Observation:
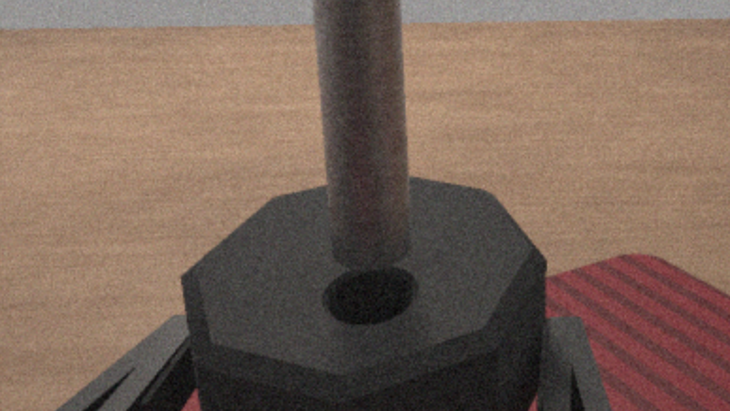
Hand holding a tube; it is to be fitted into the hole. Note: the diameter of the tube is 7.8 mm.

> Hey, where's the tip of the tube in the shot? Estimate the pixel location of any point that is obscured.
[372, 246]

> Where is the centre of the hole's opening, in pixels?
[370, 293]

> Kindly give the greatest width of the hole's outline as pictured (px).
86

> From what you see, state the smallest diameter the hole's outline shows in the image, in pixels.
52

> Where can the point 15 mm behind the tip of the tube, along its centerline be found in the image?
[364, 112]

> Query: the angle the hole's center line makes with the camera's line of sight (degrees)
53.1

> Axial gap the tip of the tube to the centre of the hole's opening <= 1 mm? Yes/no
no

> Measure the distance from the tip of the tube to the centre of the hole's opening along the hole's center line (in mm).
3.0

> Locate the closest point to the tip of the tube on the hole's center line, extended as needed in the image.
[369, 267]

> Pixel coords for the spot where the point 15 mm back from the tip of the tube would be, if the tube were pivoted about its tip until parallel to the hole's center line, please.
[364, 112]

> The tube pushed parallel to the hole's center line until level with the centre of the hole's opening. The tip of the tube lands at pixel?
[374, 272]

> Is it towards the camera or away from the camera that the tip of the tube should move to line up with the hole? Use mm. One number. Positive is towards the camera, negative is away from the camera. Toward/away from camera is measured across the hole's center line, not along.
3.3

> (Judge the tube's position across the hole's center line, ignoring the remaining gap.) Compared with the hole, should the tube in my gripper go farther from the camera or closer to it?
It should go closer to the camera.

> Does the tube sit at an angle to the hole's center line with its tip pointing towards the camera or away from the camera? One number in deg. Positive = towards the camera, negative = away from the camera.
0.0

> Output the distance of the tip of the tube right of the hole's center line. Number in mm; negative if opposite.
0.4
